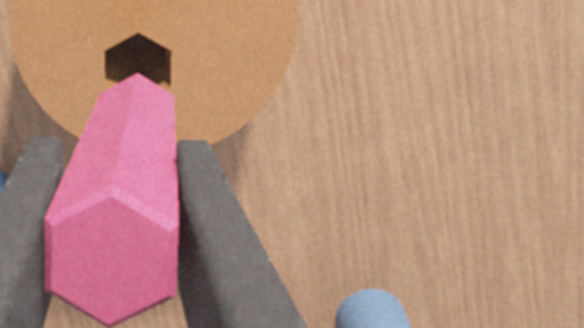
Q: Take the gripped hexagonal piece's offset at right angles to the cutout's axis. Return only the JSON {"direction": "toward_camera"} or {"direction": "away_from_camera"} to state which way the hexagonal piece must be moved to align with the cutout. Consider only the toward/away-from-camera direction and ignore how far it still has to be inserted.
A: {"direction": "away_from_camera"}
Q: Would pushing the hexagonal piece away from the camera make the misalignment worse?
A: No
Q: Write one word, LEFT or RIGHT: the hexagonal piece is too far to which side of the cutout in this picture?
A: LEFT
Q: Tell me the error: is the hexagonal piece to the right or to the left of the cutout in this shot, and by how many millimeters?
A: To the left, 1 millimeter
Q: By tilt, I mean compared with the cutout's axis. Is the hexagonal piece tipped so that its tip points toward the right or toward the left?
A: Its tip points toward the right.
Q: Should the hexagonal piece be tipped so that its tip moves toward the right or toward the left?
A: Its tip should move toward the left.
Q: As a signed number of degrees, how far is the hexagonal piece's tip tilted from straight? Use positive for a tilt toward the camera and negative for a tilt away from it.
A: -11°
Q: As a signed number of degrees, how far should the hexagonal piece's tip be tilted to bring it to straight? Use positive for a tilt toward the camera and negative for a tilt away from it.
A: +11°
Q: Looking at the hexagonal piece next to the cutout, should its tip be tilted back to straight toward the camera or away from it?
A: Its tip should be tilted back toward the camera.
